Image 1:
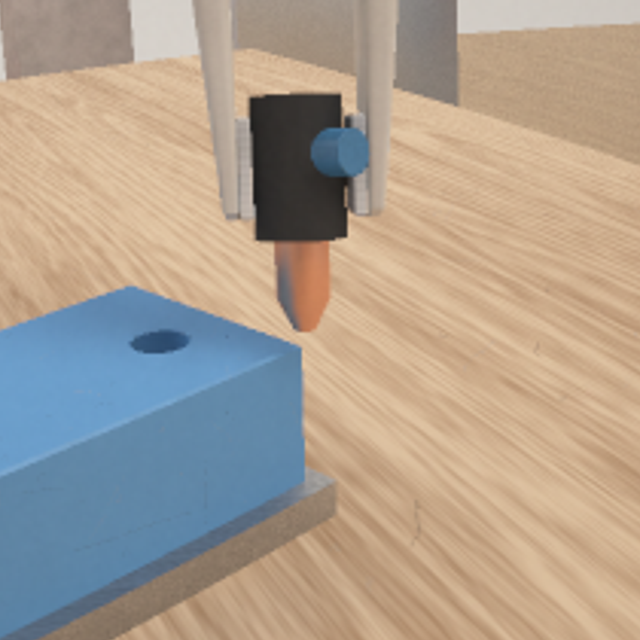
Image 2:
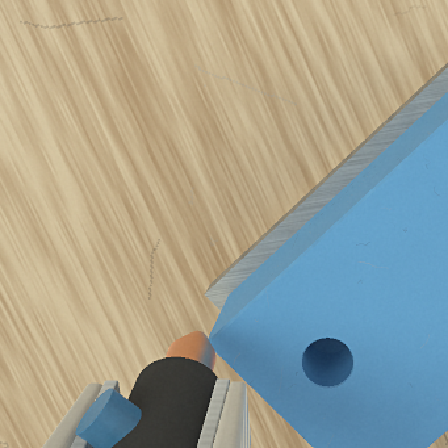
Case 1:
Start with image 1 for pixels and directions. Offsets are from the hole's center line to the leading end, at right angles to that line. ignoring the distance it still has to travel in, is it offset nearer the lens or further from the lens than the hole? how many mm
nearer the lens, 7.5 mm
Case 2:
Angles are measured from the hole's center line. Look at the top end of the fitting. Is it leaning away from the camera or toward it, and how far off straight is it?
Away from the camera, 12.0 degrees
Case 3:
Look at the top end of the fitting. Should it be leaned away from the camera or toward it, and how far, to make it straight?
Toward the camera, 12.0 degrees
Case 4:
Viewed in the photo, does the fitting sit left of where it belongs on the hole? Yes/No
No
